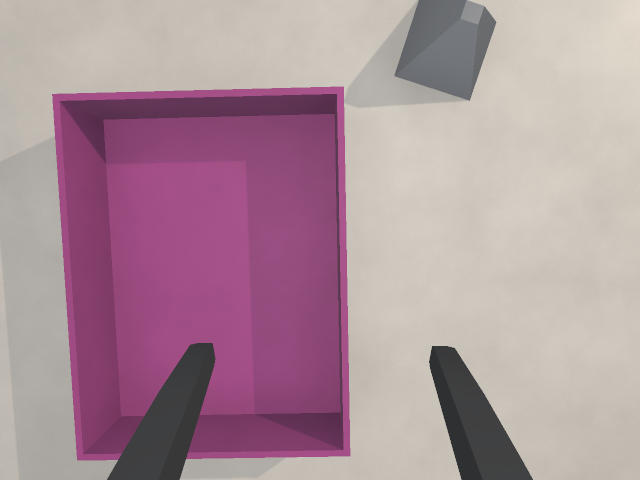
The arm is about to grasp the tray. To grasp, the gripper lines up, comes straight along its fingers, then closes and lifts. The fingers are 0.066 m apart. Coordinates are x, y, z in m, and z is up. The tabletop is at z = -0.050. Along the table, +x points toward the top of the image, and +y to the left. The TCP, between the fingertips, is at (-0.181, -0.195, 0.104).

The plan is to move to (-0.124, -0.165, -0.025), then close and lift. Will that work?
No

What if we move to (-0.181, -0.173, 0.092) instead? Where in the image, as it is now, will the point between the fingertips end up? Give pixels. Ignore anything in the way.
(257, 339)

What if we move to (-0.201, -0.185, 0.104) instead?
(289, 414)

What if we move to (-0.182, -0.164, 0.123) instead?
(201, 379)

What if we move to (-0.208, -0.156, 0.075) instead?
(221, 392)

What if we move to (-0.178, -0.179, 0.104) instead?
(269, 340)

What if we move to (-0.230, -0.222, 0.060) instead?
(385, 427)

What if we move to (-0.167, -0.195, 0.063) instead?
(322, 282)

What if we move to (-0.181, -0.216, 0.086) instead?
(383, 333)
